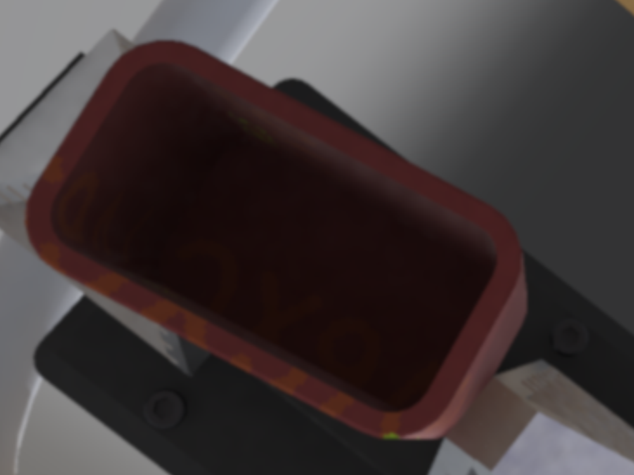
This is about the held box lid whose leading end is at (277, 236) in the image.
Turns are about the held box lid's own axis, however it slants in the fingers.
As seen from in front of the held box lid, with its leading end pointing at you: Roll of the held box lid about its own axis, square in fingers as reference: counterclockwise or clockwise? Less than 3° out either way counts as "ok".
Counterclockwise
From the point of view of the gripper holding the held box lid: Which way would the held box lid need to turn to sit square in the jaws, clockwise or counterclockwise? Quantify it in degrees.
Counterclockwise, 9°
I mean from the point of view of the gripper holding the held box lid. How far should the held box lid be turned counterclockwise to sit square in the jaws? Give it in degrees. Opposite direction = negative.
+9
